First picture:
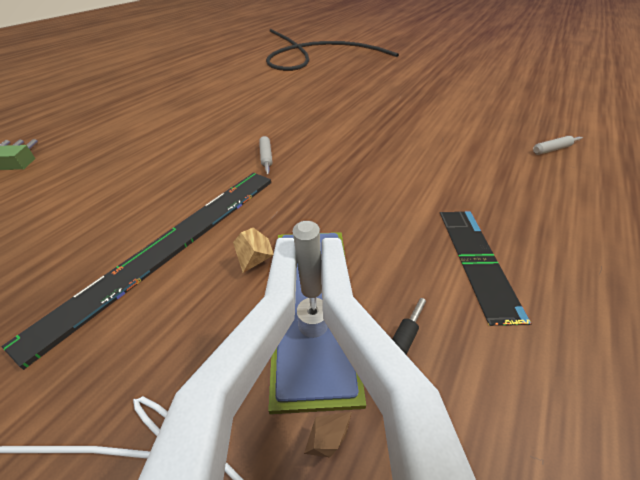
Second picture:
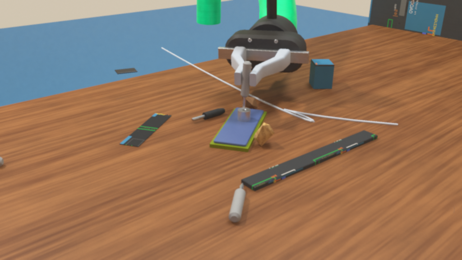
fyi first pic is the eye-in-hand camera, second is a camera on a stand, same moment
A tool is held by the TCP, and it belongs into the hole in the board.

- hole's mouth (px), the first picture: [312, 310]
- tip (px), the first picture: [314, 310]
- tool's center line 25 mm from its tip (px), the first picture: [310, 278]
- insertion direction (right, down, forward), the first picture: [0.01, 0.72, 0.69]
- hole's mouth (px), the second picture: [244, 109]
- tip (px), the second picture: [243, 109]
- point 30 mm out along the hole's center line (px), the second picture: [244, 85]
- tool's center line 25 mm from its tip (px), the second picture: [245, 88]
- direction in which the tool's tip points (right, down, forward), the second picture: [-0.07, 0.93, 0.35]
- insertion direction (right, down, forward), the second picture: [-0.02, 0.91, 0.40]
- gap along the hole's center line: 0.2 mm
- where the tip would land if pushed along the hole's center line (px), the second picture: [243, 109]
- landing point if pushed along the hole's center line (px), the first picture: [314, 310]
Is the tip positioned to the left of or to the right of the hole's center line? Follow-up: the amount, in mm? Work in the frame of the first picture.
0.6 mm right
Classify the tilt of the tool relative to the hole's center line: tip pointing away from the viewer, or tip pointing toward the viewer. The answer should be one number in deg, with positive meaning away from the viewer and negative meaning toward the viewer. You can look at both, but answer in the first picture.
3.8
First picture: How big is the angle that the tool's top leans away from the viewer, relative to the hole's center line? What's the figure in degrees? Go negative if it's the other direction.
-3.8
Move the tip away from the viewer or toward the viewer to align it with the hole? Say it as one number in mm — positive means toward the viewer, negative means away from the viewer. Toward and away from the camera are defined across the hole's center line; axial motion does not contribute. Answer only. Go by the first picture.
0.0
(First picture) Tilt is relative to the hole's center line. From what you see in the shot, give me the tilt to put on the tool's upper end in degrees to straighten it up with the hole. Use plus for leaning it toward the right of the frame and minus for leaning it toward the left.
2.0°
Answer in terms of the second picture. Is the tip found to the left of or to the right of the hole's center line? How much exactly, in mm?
0.6 mm left
